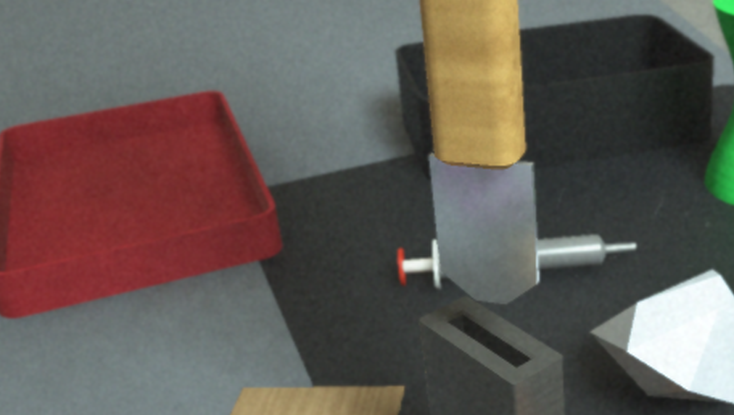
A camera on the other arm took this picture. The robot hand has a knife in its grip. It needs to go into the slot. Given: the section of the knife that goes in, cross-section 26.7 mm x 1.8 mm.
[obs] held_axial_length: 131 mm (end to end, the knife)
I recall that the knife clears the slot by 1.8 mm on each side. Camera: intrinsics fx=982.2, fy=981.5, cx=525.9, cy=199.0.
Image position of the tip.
(491, 301)
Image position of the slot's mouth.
(488, 337)
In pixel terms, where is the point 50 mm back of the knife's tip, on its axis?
(478, 126)
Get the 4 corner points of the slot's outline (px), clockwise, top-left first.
(447, 319), (462, 311), (532, 356), (516, 365)
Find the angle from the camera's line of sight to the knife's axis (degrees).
57°
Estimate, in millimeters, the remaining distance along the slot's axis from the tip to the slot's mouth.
15.5 mm
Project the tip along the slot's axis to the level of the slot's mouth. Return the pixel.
(494, 349)
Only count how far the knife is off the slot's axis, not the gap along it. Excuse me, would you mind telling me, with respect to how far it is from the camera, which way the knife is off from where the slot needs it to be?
Too near the camera
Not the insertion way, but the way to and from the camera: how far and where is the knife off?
5.9 mm too close to the camera
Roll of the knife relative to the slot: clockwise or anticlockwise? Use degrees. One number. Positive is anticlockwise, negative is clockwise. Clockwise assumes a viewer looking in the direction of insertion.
31
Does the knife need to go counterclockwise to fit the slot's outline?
No
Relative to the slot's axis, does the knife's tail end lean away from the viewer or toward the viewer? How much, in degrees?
0°
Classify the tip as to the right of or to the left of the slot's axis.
right
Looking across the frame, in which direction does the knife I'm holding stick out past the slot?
To the right.
